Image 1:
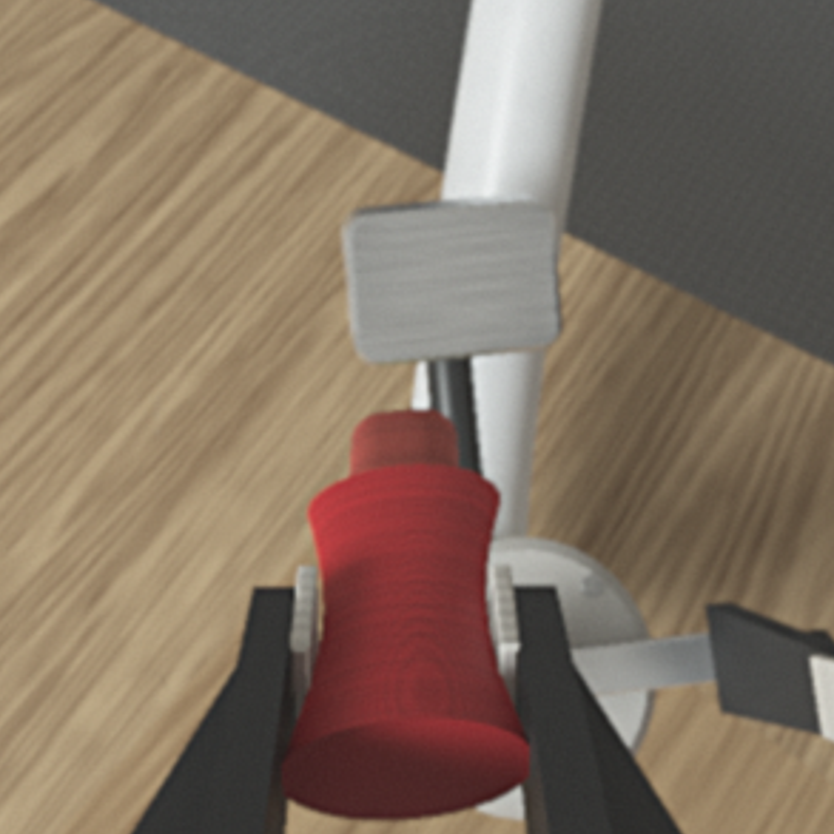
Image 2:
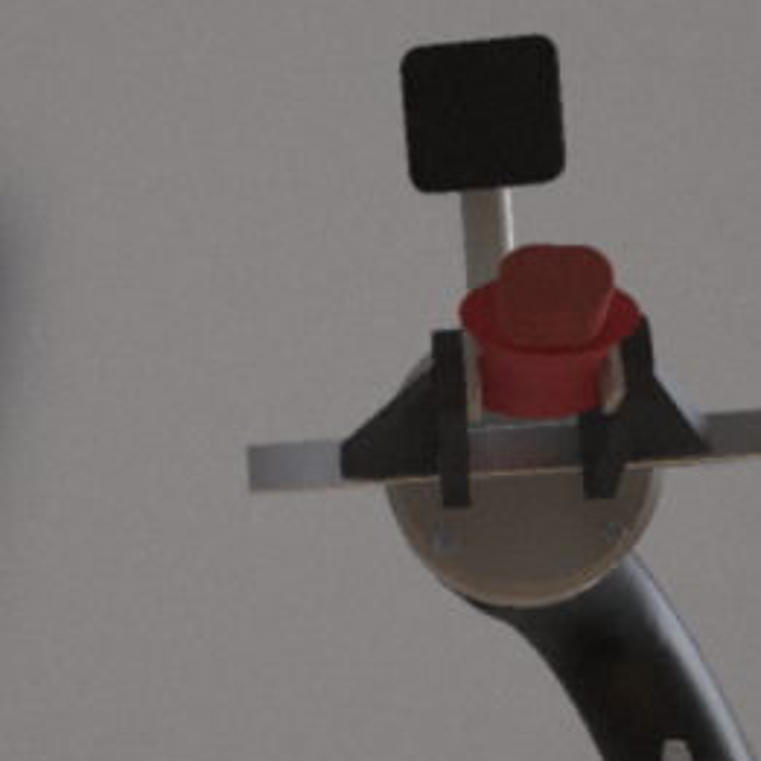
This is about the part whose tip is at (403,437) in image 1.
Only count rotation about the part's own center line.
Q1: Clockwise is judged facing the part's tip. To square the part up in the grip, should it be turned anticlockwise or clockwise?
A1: Anticlockwise
